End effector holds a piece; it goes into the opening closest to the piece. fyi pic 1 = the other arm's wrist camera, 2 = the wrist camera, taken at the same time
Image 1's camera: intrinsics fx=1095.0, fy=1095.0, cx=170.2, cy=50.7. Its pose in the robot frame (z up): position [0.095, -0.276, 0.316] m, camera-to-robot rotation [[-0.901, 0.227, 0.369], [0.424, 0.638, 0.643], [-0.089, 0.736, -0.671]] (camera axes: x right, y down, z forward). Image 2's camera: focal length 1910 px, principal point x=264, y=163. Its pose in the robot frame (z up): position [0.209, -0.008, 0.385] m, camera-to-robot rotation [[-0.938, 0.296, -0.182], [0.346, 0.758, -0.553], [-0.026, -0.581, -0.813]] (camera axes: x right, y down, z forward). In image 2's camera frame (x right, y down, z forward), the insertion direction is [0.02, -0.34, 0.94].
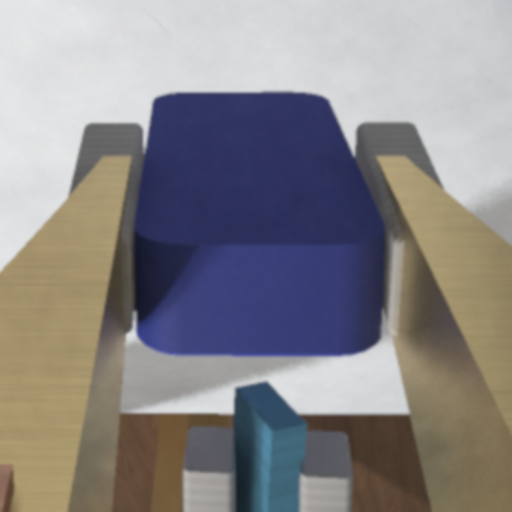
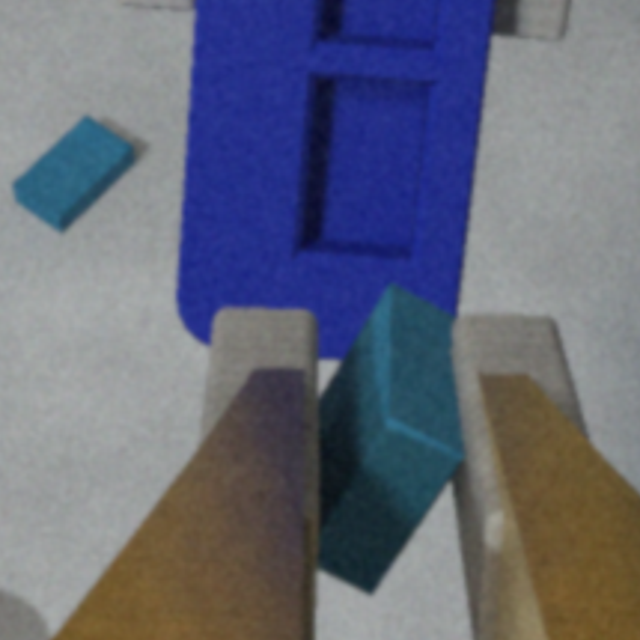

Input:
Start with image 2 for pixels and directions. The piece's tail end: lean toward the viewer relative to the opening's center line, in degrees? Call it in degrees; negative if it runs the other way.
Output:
-1
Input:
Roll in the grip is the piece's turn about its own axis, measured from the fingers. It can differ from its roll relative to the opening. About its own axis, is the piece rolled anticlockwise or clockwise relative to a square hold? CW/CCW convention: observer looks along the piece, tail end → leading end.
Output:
clockwise
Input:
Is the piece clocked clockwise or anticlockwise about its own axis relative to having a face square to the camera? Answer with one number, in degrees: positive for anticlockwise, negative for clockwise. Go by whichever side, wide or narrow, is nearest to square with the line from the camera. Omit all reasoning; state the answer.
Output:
-29
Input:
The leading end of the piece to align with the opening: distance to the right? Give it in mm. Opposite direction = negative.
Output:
-0.5
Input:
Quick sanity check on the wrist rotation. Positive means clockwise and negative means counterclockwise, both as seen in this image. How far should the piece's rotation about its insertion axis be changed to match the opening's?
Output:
-24°
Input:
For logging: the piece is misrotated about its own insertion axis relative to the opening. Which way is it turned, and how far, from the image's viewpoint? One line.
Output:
clockwise 24 degrees
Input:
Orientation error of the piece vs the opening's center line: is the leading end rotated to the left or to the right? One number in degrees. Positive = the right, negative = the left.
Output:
2
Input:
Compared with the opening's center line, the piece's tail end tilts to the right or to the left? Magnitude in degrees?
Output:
left, 2 degrees
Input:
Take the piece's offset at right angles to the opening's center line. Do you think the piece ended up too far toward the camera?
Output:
No
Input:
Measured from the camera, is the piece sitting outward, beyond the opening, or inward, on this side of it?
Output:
Outward
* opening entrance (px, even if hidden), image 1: x=266, y=213
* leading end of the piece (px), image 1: x=270, y=403
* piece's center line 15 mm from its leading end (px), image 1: x=265, y=472
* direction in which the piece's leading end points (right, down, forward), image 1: [0.03, -0.97, -0.24]
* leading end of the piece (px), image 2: x=383, y=362
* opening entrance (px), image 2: x=364, y=173
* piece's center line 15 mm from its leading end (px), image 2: x=381, y=438
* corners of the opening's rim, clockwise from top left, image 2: x=316, y=79, x=430, y=89, x=411, y=263, x=300, y=254
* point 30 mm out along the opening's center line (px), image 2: x=371, y=274
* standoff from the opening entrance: 40.3 mm
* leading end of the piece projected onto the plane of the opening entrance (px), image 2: x=371, y=212
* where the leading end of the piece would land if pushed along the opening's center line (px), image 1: x=272, y=203
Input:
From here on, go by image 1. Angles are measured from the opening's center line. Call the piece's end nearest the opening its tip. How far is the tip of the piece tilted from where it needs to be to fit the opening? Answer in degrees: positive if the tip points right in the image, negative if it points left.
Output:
+2°
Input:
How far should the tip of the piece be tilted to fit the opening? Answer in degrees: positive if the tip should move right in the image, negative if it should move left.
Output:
-2°
